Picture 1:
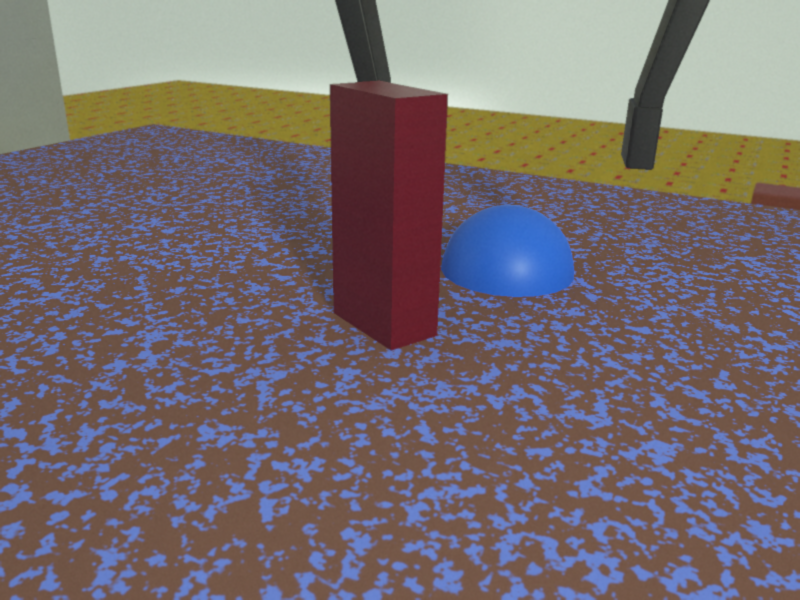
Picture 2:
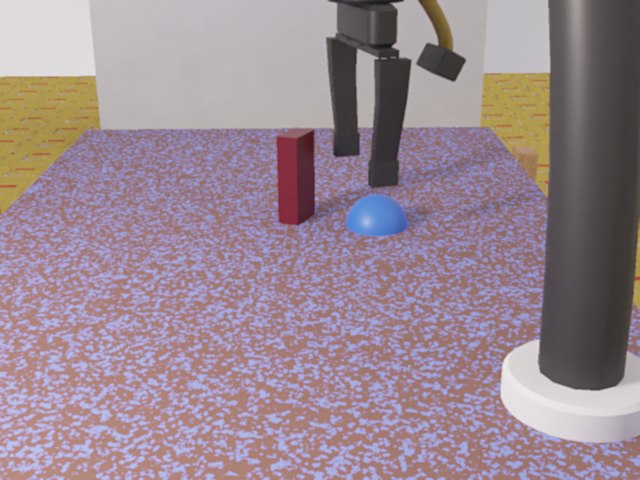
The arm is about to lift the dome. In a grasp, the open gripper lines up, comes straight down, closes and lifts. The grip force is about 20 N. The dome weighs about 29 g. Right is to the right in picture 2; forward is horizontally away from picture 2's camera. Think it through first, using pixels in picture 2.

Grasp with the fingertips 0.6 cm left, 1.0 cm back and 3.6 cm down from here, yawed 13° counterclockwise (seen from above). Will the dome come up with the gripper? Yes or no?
Open fingertips: [331, 197] and [385, 225]
Their height above the table: 1.7 cm
Way in: clear.
The fingers overlap it by 1.0 cm from their tips.
They meet a corner or a slope.
That's too steep for friction to hold.
Answer: No
